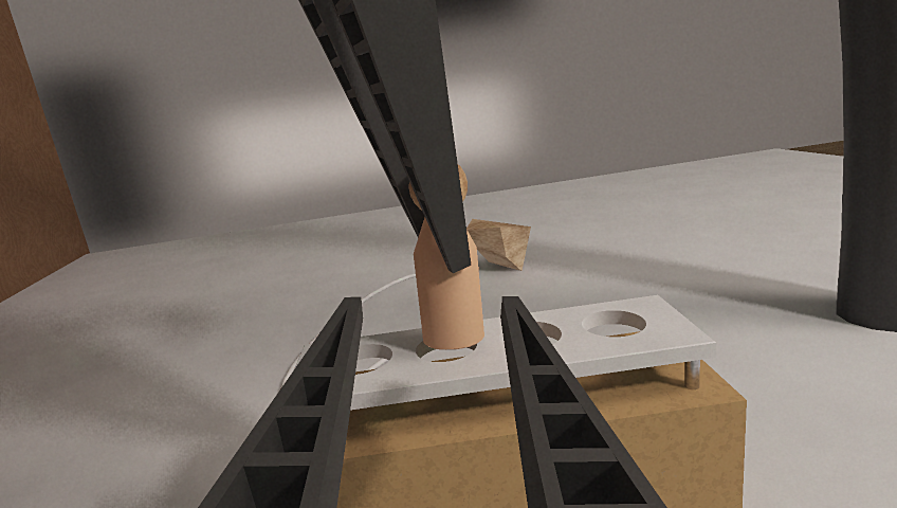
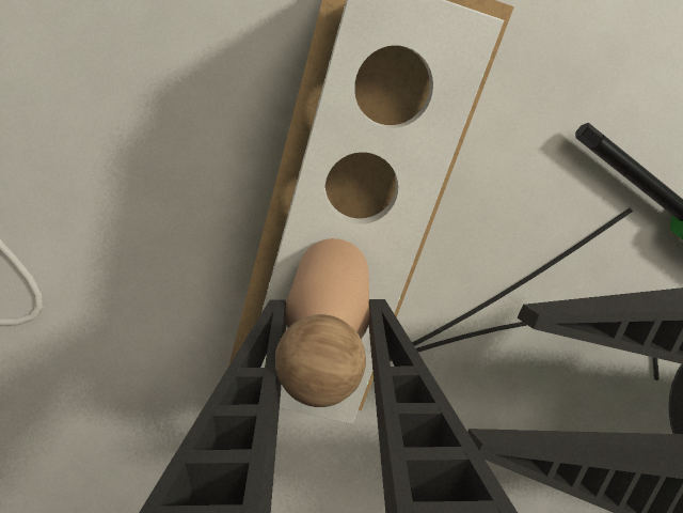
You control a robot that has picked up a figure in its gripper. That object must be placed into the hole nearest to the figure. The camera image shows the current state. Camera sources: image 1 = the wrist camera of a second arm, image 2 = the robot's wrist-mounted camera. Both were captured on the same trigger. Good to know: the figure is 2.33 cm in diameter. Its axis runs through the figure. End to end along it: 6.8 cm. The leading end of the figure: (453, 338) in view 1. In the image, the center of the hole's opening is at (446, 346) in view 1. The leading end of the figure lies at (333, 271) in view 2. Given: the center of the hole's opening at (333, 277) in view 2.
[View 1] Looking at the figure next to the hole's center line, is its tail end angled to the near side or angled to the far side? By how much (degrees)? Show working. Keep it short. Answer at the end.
If it were straight, the figure would be seen about 64° from end-on
It's seen about 69° from end-on
Its tail end leans 69 - 64 = 5° to the far side, so its leading end points to the near side
Answer: 5° to the far side
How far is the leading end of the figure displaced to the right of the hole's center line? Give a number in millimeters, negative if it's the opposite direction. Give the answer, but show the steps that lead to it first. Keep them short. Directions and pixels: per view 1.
Leading end at (453, 338), hole at (446, 346)
Gap along the axis ≈ 2.6 mm
Pushed straight in, it lands at (454, 344)
Its miss has a component of 8.7 px right
Scale that way ≈ 2.64 px/mm
Offset = 8.7 / 2.64 = 3.3 mm
Answer: 3.3
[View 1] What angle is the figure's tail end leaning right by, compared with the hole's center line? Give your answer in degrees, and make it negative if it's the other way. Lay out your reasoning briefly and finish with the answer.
Leading end at (453, 338)
20 mm back along its center line: (448, 287)
If it were straight, that would be at (447, 289)
The difference has a component of 1.5 px right
At about 2.71 px/mm, that's 1.5 / 2.71 = 0.6 mm
Its tail end leans asin(0.6 / 20) = 2° that way, so its leading end points left
Answer: 2
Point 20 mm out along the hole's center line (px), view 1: (439, 297)
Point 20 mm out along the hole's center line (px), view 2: (334, 304)
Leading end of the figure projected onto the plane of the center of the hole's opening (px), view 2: (333, 268)
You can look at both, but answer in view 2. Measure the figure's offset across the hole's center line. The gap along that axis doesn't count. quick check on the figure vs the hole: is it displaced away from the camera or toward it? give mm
toward the camera, 3.4 mm
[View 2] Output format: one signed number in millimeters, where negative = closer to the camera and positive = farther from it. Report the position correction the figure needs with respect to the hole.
3.4
